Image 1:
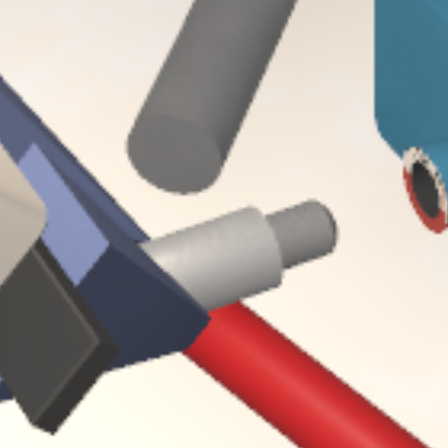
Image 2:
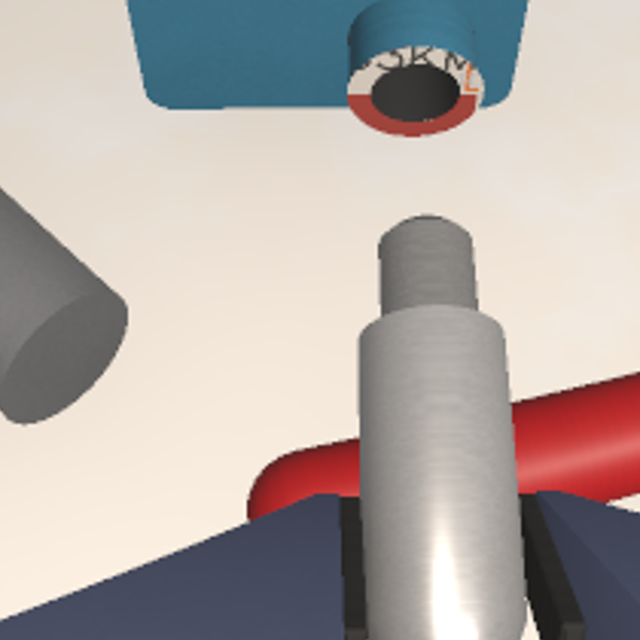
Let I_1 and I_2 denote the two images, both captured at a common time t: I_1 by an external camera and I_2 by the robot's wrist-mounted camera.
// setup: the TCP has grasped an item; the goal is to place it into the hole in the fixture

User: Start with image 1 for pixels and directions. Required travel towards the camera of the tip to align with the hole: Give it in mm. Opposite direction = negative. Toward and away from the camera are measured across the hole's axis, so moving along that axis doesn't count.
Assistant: +0.1
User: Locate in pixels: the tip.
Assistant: [328, 224]
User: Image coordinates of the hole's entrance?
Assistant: [425, 189]
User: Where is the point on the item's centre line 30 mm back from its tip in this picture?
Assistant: [186, 273]
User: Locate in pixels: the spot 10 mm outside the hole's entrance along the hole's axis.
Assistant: [379, 205]
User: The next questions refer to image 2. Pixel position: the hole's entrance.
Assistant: [415, 93]
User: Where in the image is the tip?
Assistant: [424, 233]
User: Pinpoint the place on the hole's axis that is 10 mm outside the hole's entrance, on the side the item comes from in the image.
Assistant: [419, 156]
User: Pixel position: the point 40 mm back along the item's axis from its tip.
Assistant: [442, 574]
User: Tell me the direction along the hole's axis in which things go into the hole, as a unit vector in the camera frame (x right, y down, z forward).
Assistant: [-0.01, -0.85, 0.52]
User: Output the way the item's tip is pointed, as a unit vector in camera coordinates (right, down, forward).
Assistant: [-0.01, -0.85, 0.52]
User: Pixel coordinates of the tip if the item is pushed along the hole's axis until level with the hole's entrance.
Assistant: [415, 94]
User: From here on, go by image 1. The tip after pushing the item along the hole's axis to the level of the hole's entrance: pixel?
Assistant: [425, 190]
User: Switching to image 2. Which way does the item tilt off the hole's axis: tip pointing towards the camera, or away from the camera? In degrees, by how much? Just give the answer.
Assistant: 0 deg
